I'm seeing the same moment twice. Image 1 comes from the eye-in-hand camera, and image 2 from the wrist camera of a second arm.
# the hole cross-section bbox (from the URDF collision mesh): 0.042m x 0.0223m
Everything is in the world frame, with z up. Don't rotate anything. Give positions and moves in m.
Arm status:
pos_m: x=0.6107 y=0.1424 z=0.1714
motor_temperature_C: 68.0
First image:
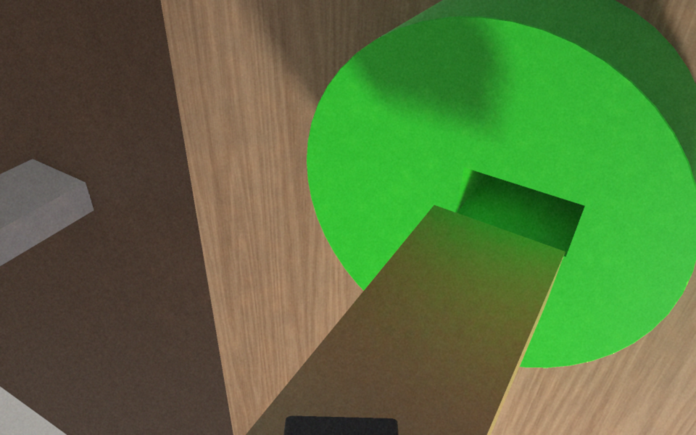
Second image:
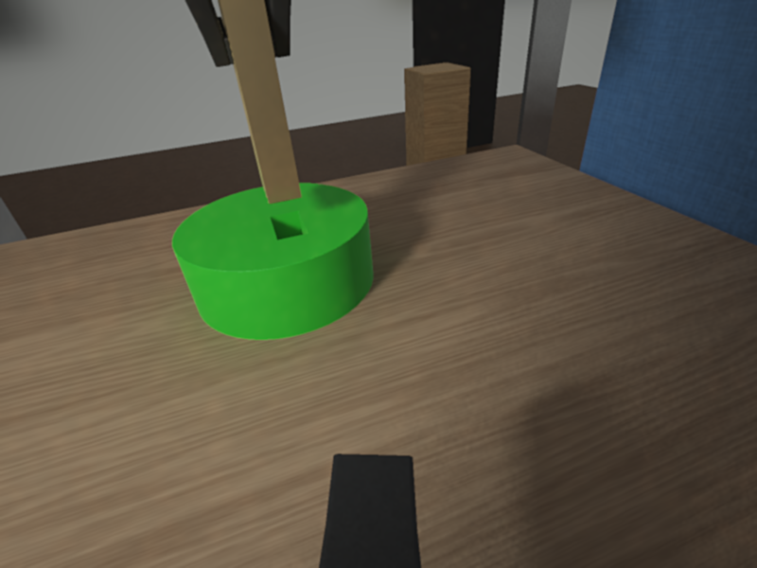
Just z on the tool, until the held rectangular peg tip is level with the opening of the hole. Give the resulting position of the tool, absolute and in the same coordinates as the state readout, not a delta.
x=0.6107 y=0.1424 z=0.1451
